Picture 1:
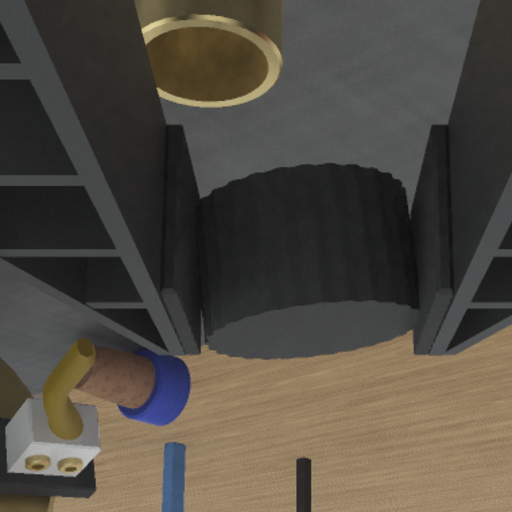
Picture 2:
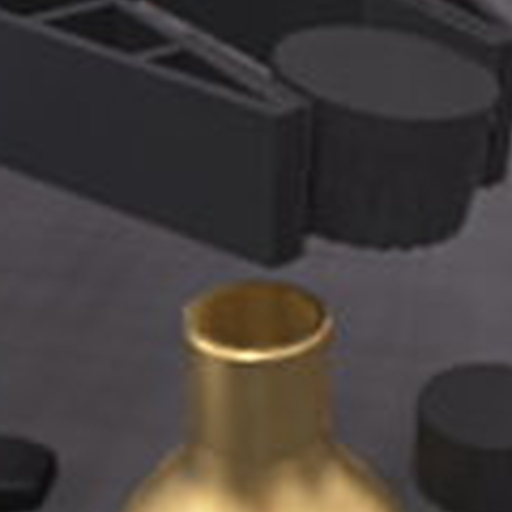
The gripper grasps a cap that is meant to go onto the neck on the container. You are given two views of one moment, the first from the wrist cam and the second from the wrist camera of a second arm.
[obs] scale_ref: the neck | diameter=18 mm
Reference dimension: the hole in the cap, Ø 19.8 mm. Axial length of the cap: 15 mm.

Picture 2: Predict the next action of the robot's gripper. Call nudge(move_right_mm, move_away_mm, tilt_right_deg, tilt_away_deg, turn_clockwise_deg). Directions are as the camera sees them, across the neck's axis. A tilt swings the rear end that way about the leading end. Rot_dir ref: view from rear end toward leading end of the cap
nudge(-12.3, -1.9, -9, 0, 0)
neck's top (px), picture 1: [204, 66]
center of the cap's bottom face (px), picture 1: [299, 207]
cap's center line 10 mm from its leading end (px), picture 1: [309, 289]
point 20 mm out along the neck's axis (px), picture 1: [199, 225]
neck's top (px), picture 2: [255, 315]
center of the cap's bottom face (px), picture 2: [360, 196]
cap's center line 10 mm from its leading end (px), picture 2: [377, 114]
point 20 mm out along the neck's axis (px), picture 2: [252, 162]
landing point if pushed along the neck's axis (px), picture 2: [356, 307]
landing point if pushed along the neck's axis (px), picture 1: [299, 95]
